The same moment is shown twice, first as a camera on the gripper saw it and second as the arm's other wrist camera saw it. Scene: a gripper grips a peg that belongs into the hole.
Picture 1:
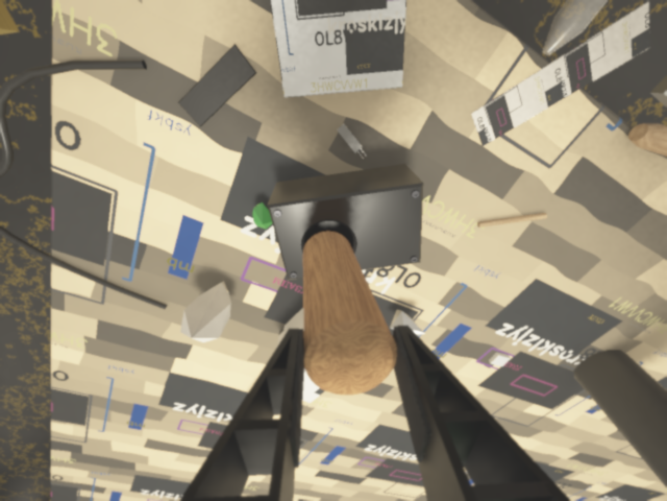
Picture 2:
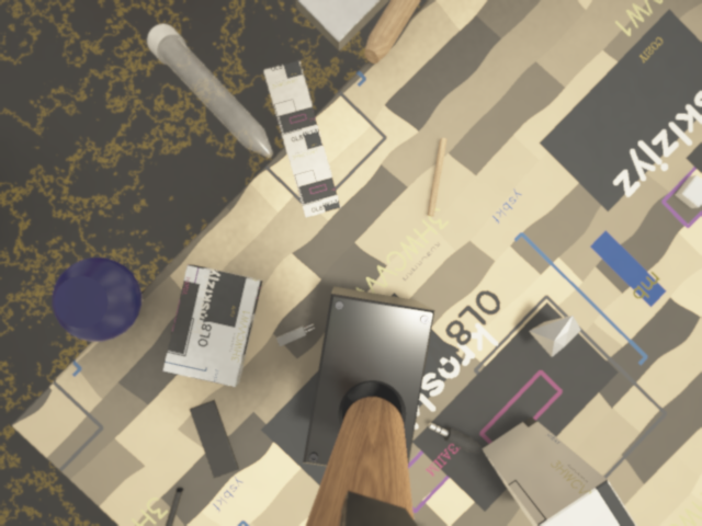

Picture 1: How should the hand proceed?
Swing the peg's rear end 4 degrees left and 10 degrees to the far side, pivoting on its tip. Move the peg 1.4 mm right. Then slide it straight in.
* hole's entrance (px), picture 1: (329, 245)
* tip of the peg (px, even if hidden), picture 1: (327, 253)
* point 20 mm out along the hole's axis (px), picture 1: (330, 262)
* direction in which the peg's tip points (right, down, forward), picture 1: [-0.11, -0.36, 0.93]
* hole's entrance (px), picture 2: (372, 414)
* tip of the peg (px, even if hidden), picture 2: (373, 426)
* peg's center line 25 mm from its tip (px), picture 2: (370, 451)
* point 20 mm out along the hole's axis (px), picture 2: (376, 435)
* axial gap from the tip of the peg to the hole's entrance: 9.9 mm
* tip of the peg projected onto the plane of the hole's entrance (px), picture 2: (371, 416)
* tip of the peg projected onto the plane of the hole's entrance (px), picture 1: (327, 245)
